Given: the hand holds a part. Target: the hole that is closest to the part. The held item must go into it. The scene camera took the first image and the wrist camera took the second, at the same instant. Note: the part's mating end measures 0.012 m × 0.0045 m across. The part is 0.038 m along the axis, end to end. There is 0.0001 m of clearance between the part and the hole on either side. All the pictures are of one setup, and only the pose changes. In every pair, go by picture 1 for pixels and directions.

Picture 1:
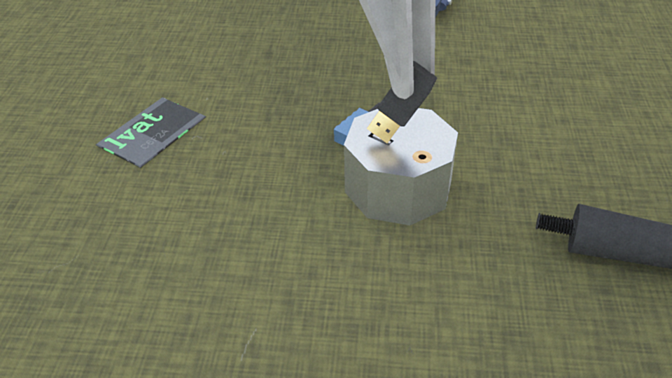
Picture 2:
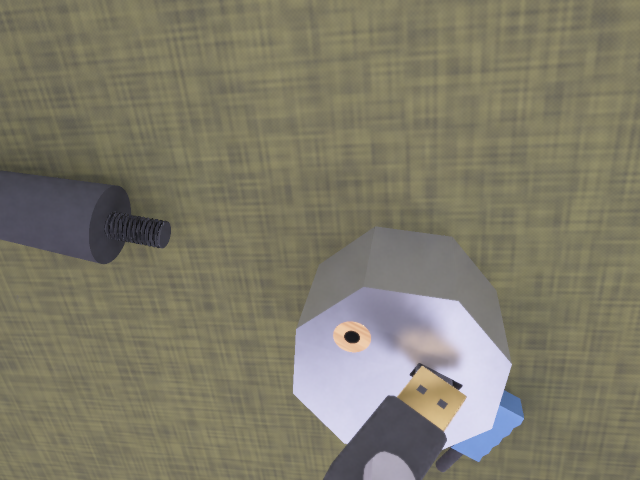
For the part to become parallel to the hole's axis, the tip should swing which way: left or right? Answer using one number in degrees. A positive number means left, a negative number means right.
-30.1

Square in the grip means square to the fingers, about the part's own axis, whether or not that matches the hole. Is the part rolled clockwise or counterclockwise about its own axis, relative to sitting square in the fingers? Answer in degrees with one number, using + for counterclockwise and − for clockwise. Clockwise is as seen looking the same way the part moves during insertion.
+15.3

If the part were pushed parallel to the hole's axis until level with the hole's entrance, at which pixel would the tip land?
[377, 141]

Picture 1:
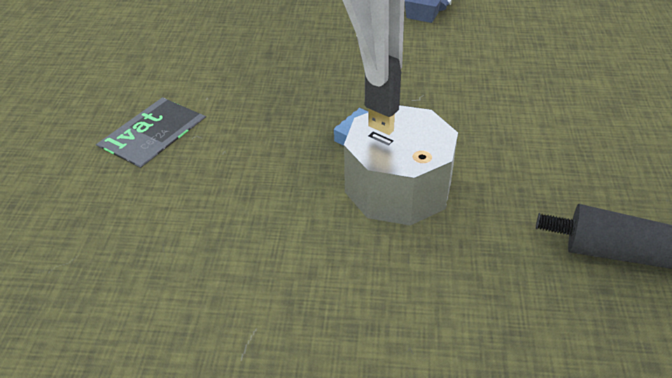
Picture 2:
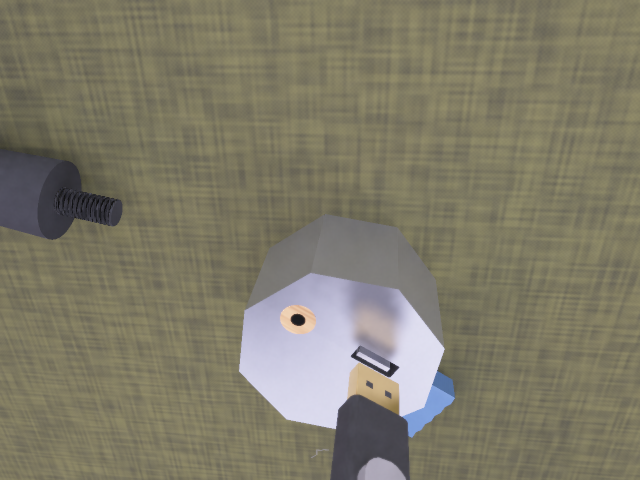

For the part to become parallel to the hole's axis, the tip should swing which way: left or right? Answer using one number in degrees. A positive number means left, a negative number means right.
0.0

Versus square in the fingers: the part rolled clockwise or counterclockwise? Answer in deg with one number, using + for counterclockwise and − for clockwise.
0.0

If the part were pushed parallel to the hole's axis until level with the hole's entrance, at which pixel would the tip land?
[380, 138]

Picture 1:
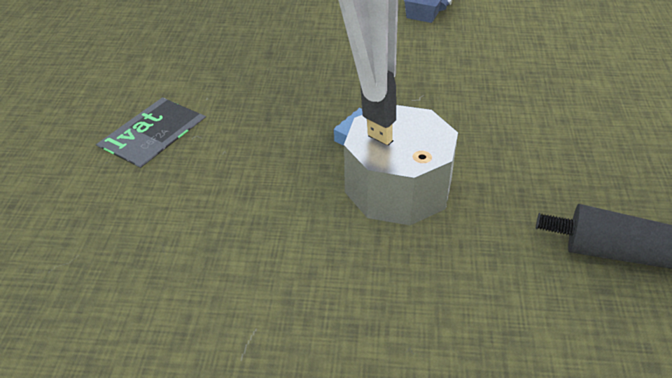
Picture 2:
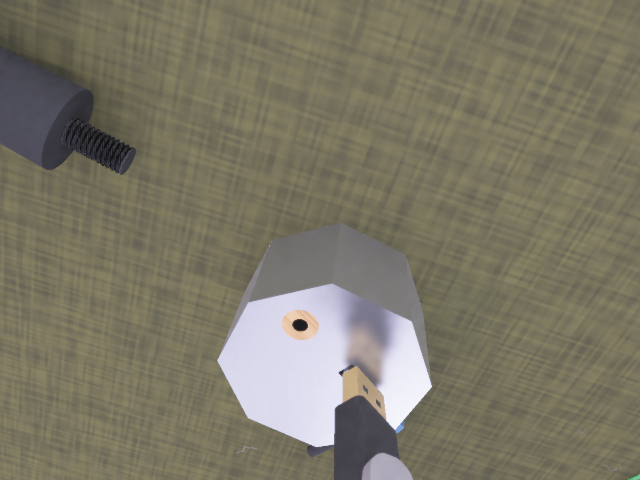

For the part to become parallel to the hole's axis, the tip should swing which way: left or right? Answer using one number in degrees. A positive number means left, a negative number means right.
+2.8

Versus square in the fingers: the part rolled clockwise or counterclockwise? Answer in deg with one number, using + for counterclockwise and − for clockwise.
-21.5

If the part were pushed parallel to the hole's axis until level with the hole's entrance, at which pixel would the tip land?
[379, 140]
